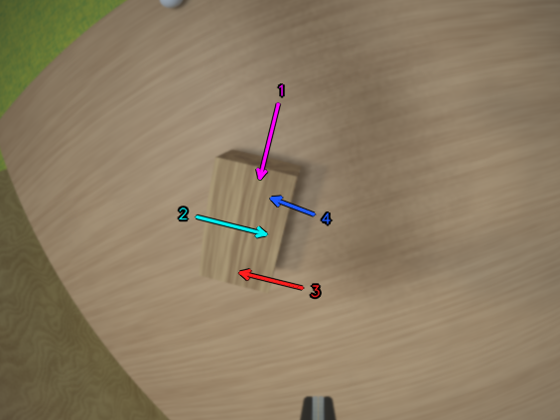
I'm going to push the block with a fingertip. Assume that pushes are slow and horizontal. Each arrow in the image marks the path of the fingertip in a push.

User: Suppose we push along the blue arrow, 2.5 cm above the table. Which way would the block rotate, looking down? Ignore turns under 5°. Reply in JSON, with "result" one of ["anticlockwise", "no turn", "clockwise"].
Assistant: {"result": "anticlockwise"}
